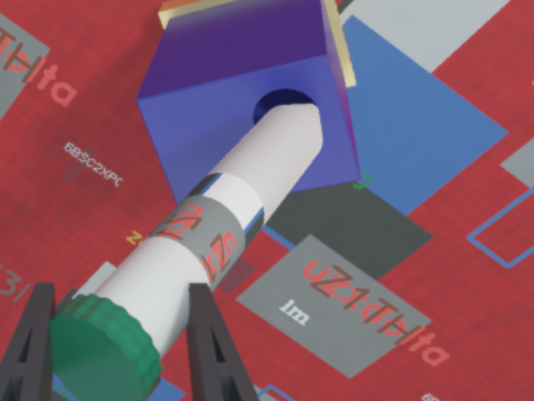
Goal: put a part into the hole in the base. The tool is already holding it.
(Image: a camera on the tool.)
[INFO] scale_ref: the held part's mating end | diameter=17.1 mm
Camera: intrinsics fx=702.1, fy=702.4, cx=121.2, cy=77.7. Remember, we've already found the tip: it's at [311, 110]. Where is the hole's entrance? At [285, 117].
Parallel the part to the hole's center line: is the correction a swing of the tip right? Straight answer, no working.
no
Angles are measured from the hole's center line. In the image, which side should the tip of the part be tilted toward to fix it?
Left
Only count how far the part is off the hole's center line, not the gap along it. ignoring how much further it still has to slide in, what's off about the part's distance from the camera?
it's too close
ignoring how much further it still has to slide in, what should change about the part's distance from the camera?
make it farther
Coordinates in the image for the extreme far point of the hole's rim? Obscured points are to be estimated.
[286, 145]
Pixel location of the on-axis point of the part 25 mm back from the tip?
[277, 149]
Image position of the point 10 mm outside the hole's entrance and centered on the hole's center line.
[285, 134]
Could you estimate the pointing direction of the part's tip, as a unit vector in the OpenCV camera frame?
[0.55, -0.37, 0.75]
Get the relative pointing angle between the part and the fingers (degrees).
34
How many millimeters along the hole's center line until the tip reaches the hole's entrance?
2.1 mm
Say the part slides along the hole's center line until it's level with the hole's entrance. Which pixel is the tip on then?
[311, 107]
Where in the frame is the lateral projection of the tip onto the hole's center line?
[285, 121]
